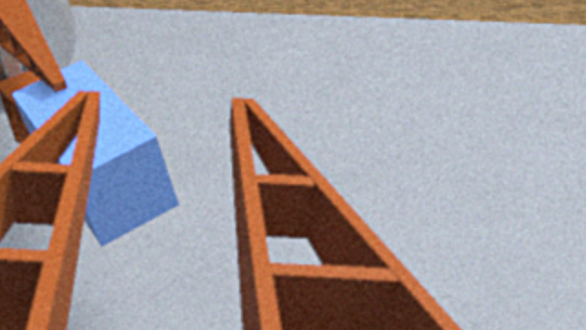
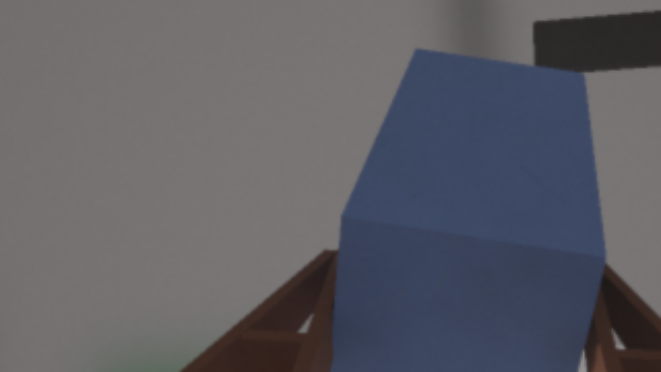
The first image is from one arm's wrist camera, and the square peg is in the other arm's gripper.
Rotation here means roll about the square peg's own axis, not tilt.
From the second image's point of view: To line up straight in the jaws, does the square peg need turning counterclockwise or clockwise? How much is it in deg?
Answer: 5.4° counterclockwise

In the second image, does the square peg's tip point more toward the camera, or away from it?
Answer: Away

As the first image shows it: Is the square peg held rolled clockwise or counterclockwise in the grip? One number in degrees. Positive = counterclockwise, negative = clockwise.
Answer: 5.4
